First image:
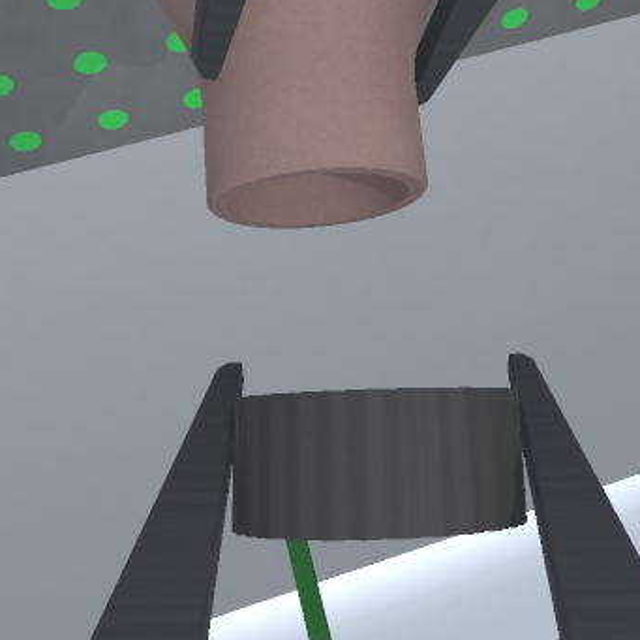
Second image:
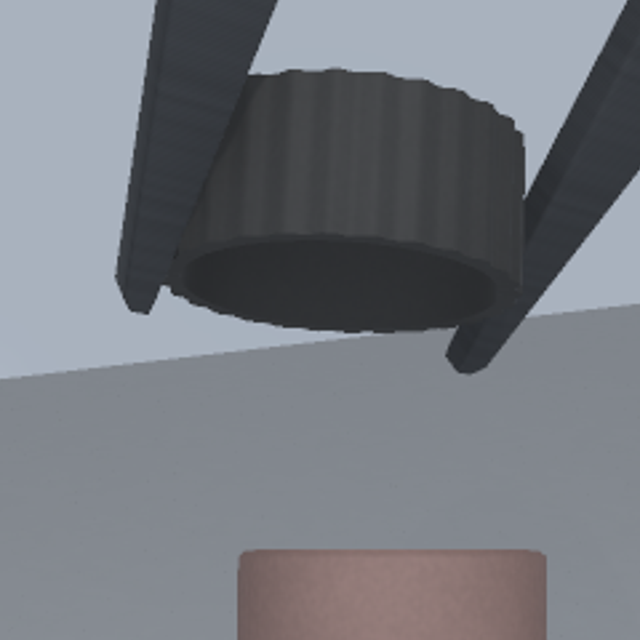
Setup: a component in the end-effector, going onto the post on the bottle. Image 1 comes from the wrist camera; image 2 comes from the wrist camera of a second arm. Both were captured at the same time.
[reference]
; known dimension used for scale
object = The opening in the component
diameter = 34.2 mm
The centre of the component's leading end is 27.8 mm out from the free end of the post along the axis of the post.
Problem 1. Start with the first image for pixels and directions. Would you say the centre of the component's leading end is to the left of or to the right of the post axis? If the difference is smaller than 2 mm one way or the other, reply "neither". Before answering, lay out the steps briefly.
Leading end at (376, 394), post at (319, 200)
Gap along the axis ≈ 27.8 mm
Pushed straight on, it lands at (356, 200)
Its miss has a component of 37.0 px to the right
Scale that way ≈ 6.8 px/mm
Offset = 37.0 / 6.8 = 5.4 mm
So: Right
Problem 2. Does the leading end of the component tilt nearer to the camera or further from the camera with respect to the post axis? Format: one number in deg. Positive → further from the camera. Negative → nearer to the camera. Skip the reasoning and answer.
-3
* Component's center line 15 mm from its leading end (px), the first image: (379, 512)
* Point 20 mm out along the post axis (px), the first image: (331, 339)
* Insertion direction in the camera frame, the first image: [-0.11, -0.93, 0.35]
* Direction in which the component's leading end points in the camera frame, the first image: [-0.03, -0.95, 0.32]
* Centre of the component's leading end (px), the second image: (340, 289)
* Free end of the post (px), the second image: (392, 550)
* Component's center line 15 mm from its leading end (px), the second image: (347, 157)
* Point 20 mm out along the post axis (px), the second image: (392, 363)
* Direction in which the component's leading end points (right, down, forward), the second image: [-0.04, 0.98, -0.21]
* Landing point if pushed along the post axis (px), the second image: (339, 550)
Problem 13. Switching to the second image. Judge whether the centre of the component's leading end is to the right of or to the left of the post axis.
Left
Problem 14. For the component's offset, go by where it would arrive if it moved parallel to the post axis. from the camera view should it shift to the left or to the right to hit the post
to the right
